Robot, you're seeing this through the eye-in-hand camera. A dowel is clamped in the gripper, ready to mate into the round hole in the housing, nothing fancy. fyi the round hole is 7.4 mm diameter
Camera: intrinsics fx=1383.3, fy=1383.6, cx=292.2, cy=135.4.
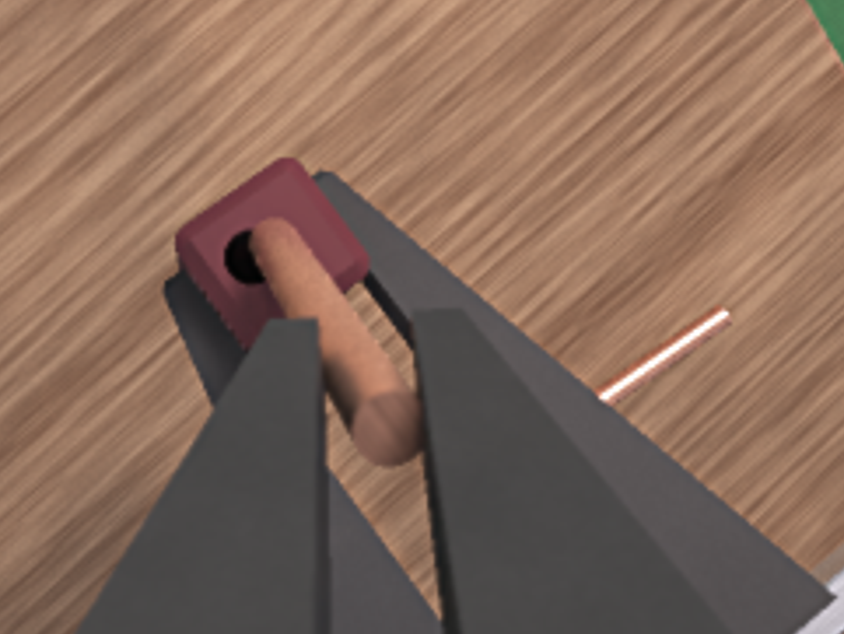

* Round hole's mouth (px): (251, 257)
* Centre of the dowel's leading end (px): (274, 242)
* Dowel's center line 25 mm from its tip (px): (302, 287)
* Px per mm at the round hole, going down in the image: 7.6
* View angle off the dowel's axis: 14 degrees
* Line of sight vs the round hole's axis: 7 degrees
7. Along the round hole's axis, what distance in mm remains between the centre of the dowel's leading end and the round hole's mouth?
Unclear when looking along the axis: probably 0 to 11 mm. A side view would settle it.
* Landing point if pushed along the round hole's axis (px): (273, 243)
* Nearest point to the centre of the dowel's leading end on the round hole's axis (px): (252, 256)
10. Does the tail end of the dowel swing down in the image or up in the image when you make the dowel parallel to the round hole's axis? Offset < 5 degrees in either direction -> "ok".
Up
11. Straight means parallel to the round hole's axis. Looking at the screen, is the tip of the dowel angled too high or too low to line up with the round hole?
Too high
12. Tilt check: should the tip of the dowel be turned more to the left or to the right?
right
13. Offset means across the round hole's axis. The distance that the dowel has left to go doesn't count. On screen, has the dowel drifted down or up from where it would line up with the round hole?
Up
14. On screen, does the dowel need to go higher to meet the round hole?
No
